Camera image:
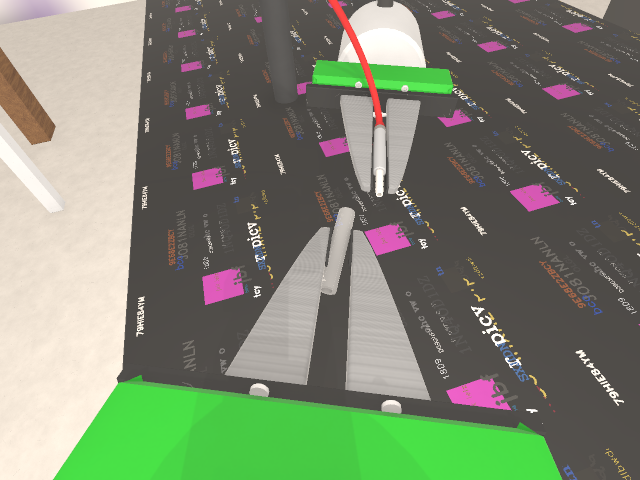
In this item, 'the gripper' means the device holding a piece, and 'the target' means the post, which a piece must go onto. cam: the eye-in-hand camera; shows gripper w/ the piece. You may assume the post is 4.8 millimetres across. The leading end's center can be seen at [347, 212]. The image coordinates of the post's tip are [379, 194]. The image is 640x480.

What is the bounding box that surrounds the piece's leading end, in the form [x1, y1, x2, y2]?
[339, 206, 355, 217]

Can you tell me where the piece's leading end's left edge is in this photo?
[339, 210]

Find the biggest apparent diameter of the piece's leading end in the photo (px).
16 px

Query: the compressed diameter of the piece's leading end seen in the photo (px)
10 px

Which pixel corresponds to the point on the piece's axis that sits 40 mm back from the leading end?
[330, 277]

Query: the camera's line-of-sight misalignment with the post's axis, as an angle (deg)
41°

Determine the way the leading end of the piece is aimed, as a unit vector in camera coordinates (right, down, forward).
[0.24, -0.82, 0.53]

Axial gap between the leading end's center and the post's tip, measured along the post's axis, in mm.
16 mm

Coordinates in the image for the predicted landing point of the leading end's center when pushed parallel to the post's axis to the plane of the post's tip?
[349, 192]

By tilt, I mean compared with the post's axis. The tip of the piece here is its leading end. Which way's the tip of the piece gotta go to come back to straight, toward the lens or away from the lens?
Away

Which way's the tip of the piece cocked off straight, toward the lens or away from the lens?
Toward

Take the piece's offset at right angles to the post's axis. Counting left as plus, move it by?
-17 mm

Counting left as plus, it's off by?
17 mm

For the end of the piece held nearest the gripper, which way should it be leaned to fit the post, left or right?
right

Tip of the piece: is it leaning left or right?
Right.
